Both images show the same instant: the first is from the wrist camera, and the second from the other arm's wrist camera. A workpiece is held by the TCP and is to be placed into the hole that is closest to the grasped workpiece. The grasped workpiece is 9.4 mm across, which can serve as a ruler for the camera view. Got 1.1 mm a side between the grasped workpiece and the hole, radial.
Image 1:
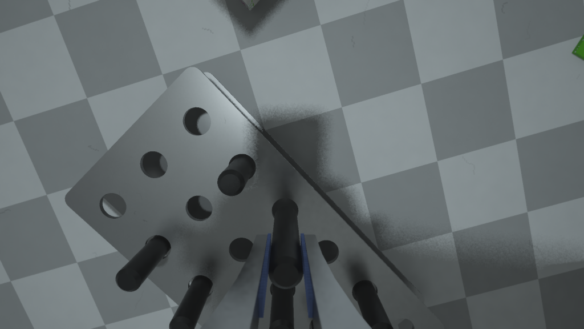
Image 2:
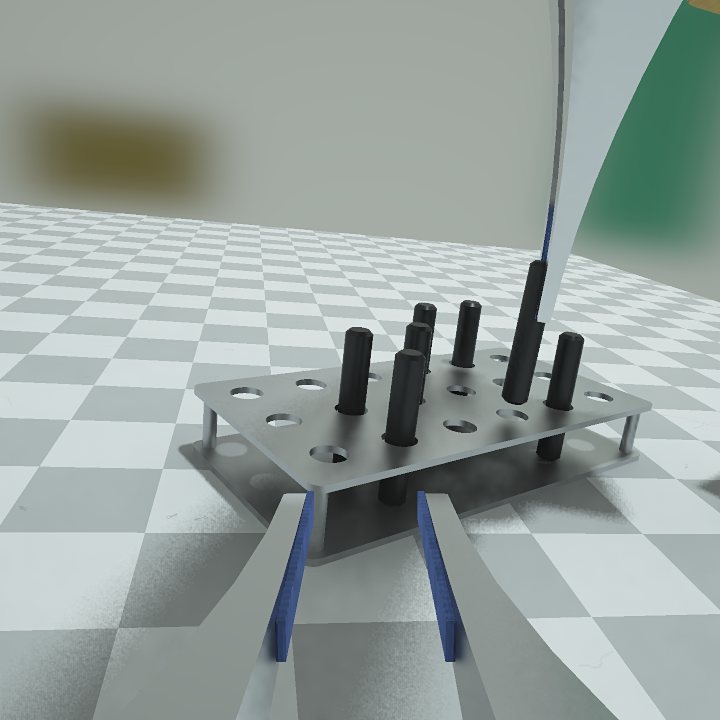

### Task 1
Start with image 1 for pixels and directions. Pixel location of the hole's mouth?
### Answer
(285, 210)
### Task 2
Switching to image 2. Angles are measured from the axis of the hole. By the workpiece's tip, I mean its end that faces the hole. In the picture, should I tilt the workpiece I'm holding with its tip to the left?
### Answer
No
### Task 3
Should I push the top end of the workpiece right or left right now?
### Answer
Left
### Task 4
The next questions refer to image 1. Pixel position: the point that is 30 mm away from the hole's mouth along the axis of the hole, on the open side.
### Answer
(284, 239)
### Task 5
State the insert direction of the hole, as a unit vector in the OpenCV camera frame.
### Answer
[0.01, -0.19, 0.98]
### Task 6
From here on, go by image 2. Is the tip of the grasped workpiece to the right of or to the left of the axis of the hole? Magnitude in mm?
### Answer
0 mm
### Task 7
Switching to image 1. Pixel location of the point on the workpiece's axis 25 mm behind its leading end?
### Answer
(285, 238)
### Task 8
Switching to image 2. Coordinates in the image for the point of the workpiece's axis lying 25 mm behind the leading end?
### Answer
(528, 334)
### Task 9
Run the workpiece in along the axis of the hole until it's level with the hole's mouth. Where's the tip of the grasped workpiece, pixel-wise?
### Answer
(511, 415)
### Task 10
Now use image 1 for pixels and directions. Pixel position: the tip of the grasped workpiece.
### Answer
(285, 216)
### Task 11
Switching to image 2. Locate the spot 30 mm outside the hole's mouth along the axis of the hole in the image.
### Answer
(526, 335)
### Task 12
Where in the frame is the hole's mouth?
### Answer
(512, 414)
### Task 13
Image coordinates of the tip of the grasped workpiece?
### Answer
(513, 401)
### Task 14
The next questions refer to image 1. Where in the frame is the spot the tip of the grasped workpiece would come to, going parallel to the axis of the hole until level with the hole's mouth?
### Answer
(285, 211)
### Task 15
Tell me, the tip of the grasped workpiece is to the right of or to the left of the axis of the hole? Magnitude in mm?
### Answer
0 mm
